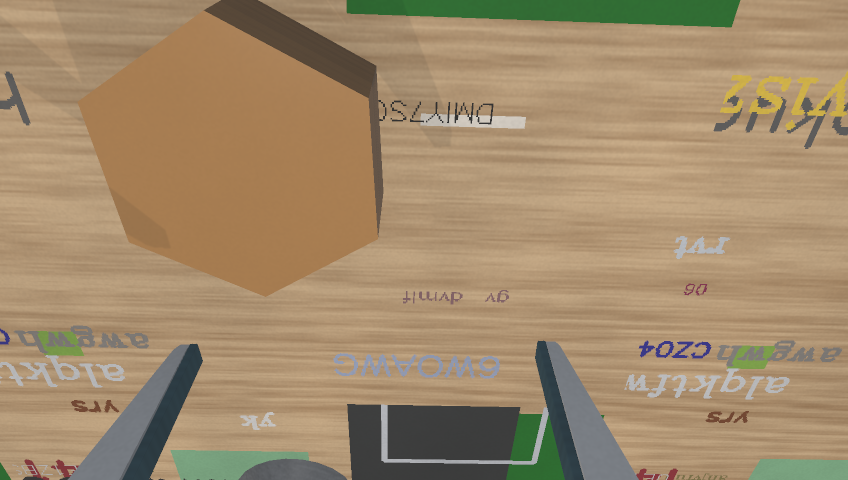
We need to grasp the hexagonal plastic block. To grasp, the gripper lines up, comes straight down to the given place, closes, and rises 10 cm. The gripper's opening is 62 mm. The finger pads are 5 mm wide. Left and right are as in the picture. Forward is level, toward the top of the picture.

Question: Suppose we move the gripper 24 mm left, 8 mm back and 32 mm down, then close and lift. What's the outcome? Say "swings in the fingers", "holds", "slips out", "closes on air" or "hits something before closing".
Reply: closes on air

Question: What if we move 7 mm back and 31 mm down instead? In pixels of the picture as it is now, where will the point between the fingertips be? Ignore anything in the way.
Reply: [378, 278]

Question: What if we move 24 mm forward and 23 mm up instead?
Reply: [344, 339]
